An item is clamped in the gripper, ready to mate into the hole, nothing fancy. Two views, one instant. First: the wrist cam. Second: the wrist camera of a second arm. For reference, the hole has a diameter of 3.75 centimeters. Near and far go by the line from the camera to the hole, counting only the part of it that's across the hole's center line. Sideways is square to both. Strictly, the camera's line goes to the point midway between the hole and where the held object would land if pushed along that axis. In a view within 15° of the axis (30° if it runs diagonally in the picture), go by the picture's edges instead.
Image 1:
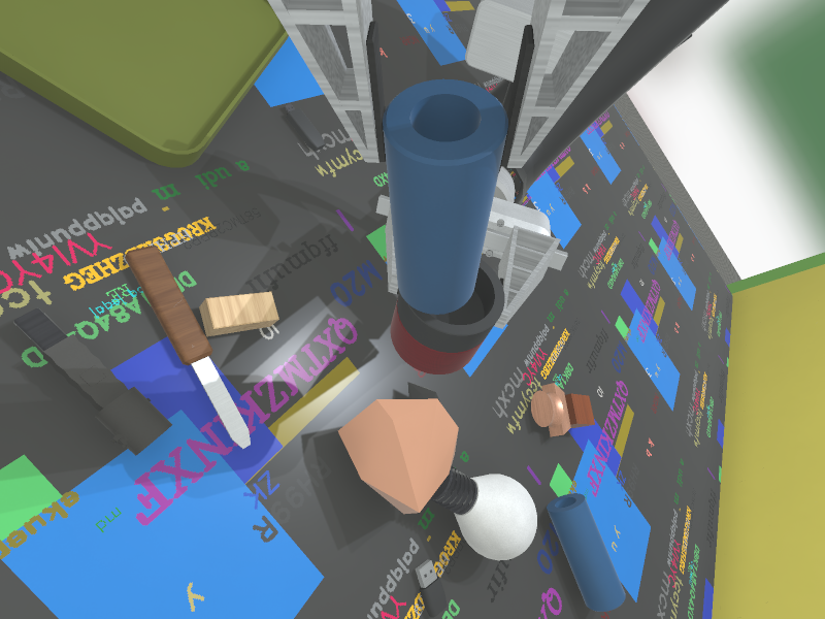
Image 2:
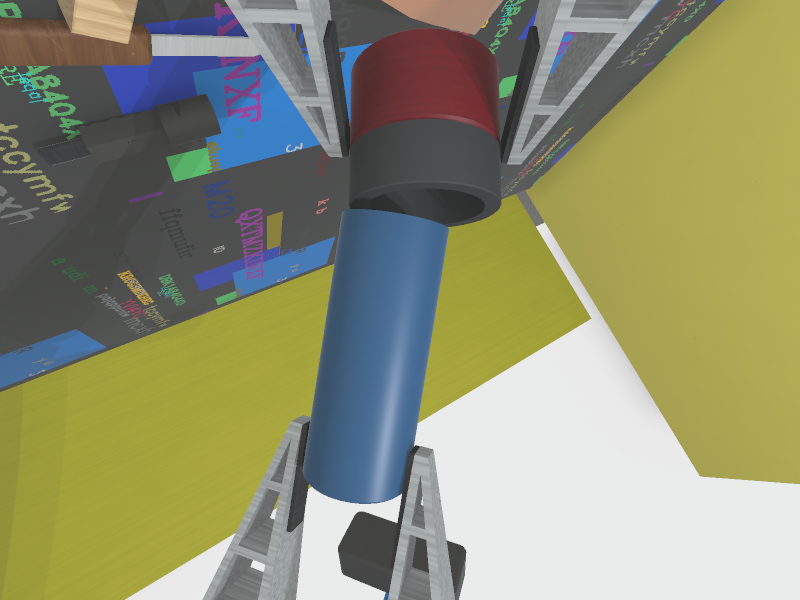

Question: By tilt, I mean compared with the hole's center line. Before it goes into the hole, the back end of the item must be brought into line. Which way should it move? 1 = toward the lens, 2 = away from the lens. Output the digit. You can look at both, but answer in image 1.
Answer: 2
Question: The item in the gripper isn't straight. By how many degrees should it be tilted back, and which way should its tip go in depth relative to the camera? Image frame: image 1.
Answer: 7°, tip toward the camera
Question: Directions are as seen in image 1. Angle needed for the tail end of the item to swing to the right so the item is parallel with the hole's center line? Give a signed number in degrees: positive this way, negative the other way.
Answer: 9
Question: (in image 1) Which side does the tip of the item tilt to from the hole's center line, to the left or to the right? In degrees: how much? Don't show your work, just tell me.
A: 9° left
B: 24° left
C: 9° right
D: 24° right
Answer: C
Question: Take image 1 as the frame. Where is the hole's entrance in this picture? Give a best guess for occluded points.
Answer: (454, 288)
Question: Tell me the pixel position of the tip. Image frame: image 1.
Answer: (436, 279)
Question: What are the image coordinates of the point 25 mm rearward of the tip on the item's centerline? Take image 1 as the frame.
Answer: (438, 246)
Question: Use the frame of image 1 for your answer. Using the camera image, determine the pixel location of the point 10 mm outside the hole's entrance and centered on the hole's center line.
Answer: (460, 275)
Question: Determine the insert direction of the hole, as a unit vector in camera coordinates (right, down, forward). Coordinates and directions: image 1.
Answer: [-0.17, 0.52, 0.84]
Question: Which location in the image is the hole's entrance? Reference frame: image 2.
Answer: (424, 209)
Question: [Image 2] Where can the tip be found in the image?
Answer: (395, 221)
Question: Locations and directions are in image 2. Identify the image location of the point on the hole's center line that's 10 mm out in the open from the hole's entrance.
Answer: (424, 240)
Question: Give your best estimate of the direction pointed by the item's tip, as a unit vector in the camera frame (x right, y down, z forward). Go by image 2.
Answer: [0.16, -0.99, -0.03]
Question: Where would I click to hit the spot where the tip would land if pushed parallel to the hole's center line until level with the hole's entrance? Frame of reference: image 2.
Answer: (395, 211)
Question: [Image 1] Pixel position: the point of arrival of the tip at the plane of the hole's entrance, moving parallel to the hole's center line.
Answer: (434, 284)
